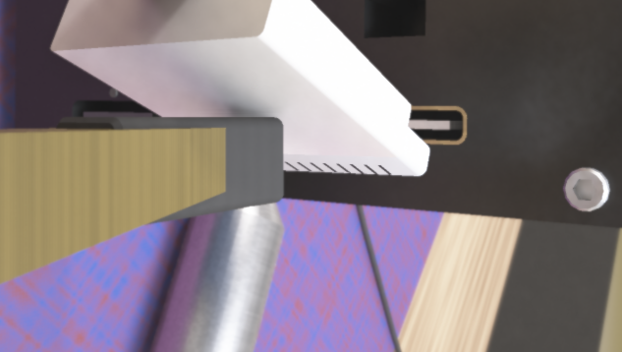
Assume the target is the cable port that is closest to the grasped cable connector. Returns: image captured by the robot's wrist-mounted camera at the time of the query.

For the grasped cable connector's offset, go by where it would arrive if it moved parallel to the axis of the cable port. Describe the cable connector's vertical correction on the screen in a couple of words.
Move it up

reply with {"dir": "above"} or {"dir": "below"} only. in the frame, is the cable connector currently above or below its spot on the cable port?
{"dir": "below"}

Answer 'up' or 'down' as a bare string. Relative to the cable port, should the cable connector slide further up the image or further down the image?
up

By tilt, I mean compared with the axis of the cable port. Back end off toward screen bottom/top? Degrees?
Toward screen top, 24°

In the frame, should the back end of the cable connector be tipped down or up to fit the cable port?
down

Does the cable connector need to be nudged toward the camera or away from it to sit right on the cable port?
Away from it

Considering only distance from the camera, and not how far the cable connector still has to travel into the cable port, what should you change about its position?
Move it farther from the camera

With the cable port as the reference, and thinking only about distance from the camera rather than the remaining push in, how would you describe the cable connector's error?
Closer to the camera than the target
